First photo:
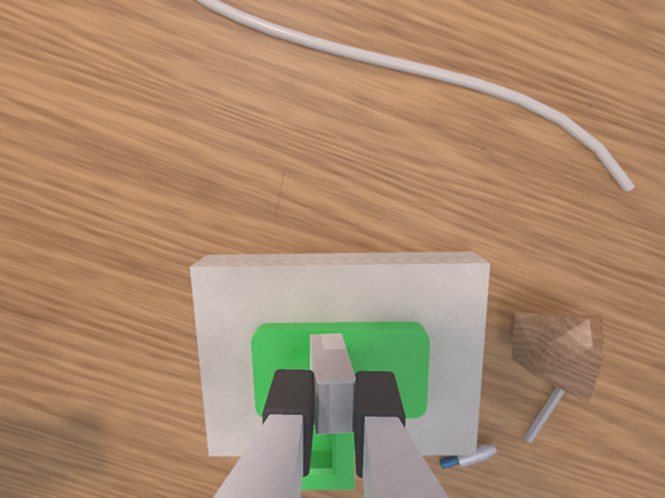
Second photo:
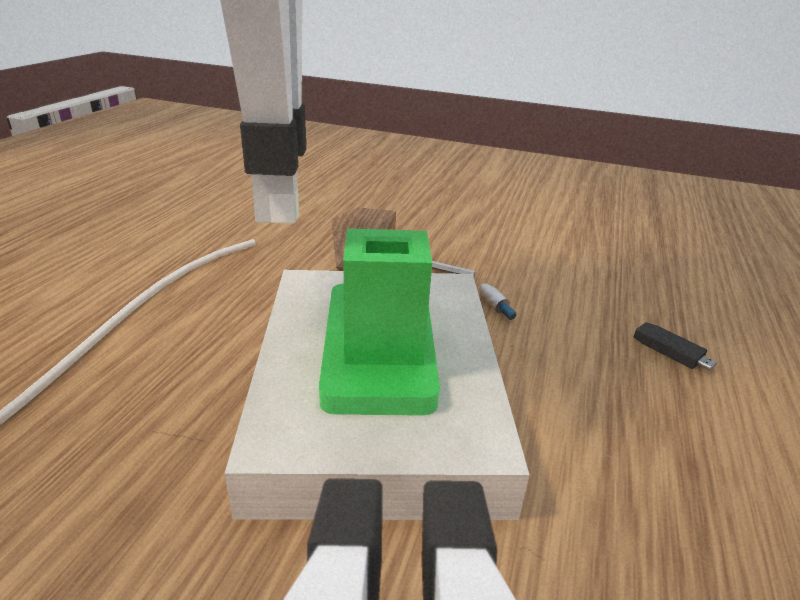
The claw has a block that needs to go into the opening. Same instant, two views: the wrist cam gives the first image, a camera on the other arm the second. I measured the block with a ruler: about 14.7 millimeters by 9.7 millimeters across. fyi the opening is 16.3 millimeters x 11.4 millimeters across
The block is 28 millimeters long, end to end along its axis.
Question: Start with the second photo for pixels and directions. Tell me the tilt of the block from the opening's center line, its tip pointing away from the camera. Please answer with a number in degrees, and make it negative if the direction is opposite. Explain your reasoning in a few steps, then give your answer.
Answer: Tip at (277, 219)
10 mm back along its center line: (276, 193)
If it were straight, that would be at (276, 194)
The difference has a component of 1.3 px farther from the camera
At about 1.04 px/mm, that's 1.3 / 1.04 = 1.2 mm
Its rear end leans asin(1.2 / 10) = 7° that way, so its tip points closer to the camera
=> -7
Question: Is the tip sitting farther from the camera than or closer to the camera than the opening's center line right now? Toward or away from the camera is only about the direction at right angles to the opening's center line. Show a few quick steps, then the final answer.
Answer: The second photo: tip at (277, 219), opening at (387, 244)
The first photo: tip at (325, 354), opening at (316, 452)
Let g be the gap along the axis, d the offset away from the second photo's camera, and s the offset to the right in the second photo
s ≈ -41.1 mm
In the second photo it looks 7.8 mm out along the axis: 0.89 g + 0.45 d + 0.05 s = 7.8
In the first photo it looks 0.6 mm across the axis (right is positive): 0.99 d + 0.17 s = 0.6
Solving: g = 7.2 mm, d = 7.7 mm
=> farther
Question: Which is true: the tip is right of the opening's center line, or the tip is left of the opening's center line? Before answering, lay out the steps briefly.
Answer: Tip at (277, 219), opening at (387, 244)
Gap along the axis ≈ 7.1 mm
Pushed straight in, it lands at (279, 236)
Its miss has a component of 108.2 px left
Scale that way ≈ 2.63 px/mm
Offset = 108.2 / 2.63 = 41.1 mm
=> left
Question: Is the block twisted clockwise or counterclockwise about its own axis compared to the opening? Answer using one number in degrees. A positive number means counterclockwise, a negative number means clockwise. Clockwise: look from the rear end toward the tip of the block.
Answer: -2
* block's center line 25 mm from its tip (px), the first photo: (334, 401)
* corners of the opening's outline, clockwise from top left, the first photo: (299, 432), (331, 431), (332, 471), (301, 471)
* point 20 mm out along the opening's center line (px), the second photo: (389, 195)
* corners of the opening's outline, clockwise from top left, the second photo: (366, 237), (408, 238), (409, 252), (365, 251)
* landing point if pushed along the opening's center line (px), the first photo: (326, 344)
